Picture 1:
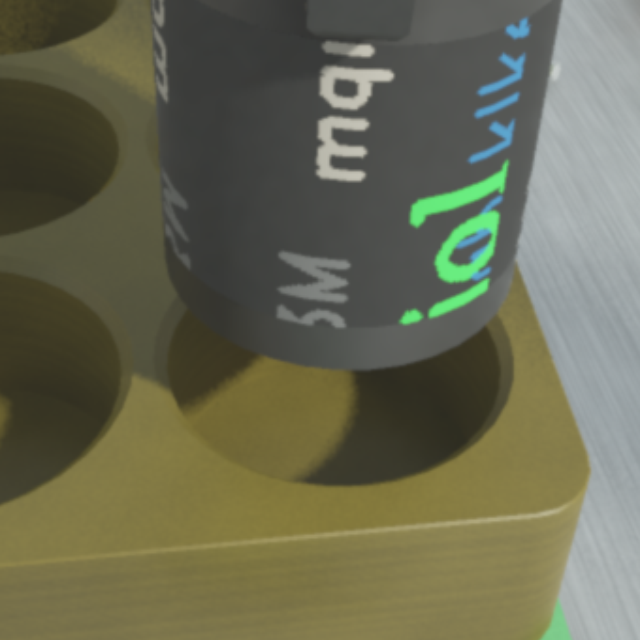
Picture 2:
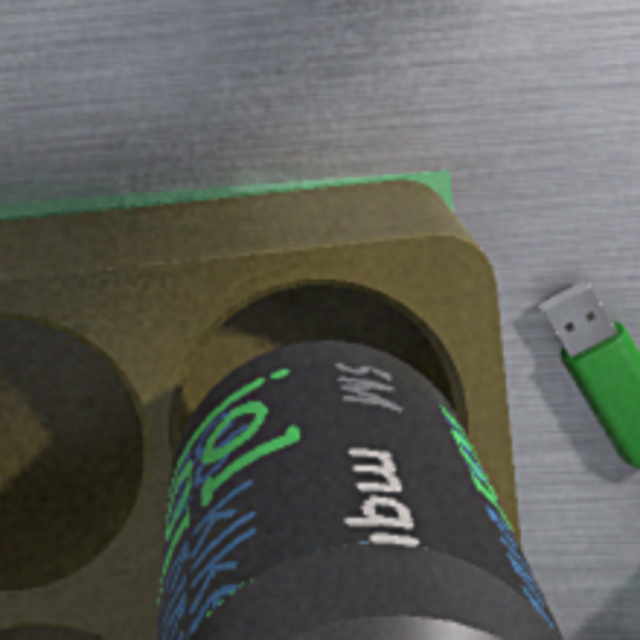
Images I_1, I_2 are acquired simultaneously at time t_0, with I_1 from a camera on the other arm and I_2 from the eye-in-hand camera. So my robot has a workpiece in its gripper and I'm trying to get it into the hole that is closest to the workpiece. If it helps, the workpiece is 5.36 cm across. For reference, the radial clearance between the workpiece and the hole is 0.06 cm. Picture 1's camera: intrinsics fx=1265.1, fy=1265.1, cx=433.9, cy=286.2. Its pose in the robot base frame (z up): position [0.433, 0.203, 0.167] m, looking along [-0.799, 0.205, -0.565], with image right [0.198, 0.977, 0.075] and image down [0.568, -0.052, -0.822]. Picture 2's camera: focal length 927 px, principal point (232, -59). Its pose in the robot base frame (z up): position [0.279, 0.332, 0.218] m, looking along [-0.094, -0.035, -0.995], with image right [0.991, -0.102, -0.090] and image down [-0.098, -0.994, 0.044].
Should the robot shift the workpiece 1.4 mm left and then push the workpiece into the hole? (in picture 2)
Not yet. That move goes the wrong way. Move the workpiece 1.4 mm right. Then slide it straight in.
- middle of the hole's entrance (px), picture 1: (336, 349)
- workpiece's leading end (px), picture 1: (341, 258)
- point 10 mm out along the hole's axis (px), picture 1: (339, 303)
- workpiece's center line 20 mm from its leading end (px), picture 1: (347, 152)
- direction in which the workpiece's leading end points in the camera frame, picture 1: [-0.10, 0.76, 0.65]
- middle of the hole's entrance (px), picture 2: (318, 427)
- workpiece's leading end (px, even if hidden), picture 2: (321, 485)
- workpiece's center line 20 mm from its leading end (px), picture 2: (336, 565)
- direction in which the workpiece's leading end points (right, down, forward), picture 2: [-0.02, -0.03, 1.00]
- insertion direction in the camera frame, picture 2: [-0.02, -0.03, 1.00]
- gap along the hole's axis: 18.2 mm
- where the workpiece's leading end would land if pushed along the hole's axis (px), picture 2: (311, 427)
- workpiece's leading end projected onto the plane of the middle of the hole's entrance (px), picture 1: (335, 342)
